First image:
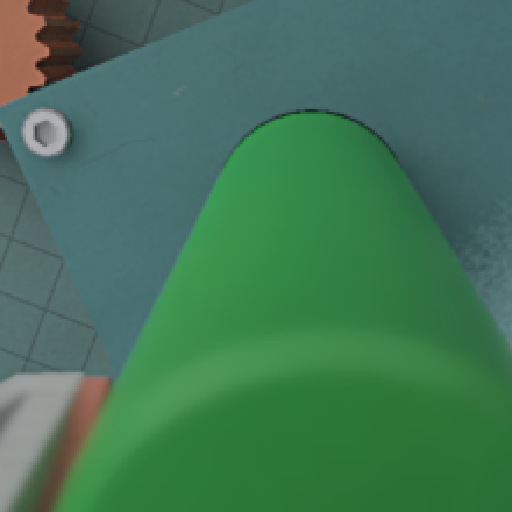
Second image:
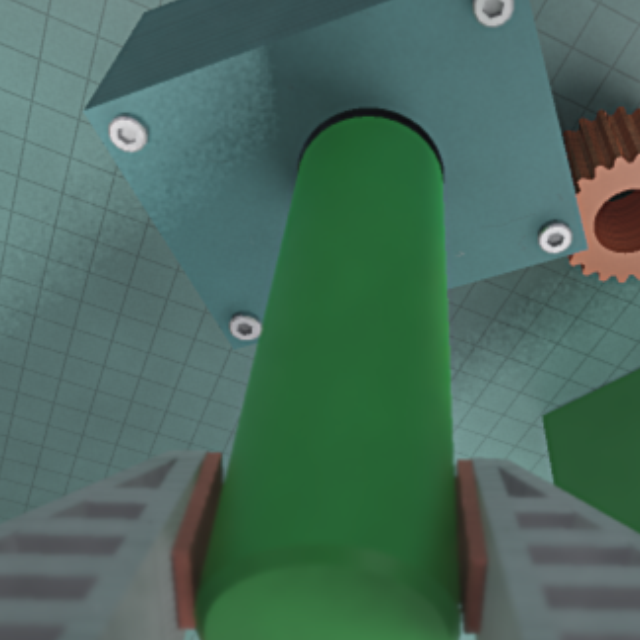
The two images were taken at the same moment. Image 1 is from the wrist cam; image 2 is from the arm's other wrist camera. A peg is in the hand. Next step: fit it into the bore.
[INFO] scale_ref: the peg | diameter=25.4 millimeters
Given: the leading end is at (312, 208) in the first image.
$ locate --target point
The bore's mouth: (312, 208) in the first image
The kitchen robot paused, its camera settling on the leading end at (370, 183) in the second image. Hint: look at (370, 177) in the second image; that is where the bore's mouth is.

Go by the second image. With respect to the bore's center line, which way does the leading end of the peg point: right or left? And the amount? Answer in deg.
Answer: Right, 1.3 deg
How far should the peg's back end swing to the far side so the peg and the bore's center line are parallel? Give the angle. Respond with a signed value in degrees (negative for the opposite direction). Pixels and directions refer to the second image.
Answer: +2.2
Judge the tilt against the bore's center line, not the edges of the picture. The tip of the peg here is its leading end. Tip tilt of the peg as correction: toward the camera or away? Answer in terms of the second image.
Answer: As correction, the tip should be tilted 2.2° toward the camera.
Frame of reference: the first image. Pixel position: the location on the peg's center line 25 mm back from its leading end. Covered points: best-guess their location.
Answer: (314, 252)
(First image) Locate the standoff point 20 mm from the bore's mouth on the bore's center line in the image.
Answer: (310, 235)
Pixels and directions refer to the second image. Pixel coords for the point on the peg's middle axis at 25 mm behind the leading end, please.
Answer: (363, 259)
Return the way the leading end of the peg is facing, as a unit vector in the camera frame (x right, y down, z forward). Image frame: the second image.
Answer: [0.00, -0.65, 0.76]
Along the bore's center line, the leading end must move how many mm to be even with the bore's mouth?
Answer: 1.5 mm
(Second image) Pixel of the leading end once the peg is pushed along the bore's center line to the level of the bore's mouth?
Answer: (371, 179)
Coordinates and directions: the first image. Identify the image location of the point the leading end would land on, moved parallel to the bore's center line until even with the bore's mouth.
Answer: (312, 206)
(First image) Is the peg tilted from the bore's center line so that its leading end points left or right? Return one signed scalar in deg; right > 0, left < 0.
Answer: -1.2
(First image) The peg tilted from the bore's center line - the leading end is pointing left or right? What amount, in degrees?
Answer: Left, 1.2 deg
